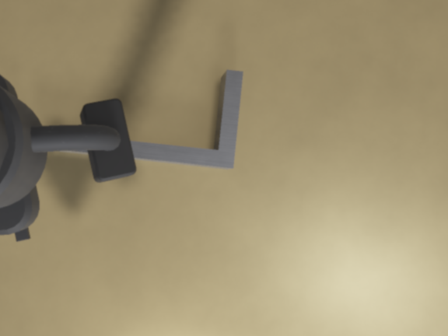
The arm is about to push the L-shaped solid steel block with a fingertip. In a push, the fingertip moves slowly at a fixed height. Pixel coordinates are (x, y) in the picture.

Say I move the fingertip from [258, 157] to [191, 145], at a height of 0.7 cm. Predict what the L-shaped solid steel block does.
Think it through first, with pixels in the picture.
In the picture, it goes mostly left.
The center of mass is at [165, 139].
The push's line passes through the center of mass.
Pushing left, through the center of mass, slides it with almost no turn.
Answer: It slides along with almost no turn.
